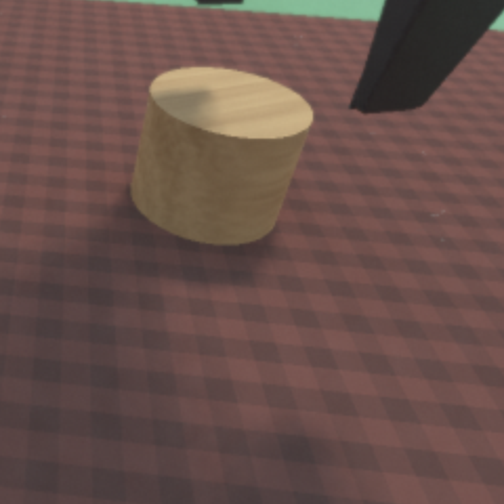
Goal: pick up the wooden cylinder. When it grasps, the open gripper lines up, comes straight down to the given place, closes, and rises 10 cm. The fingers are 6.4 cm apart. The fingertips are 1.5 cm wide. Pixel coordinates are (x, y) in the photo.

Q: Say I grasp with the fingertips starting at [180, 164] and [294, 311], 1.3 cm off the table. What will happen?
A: A finger hits the wooden cylinder on the way in.
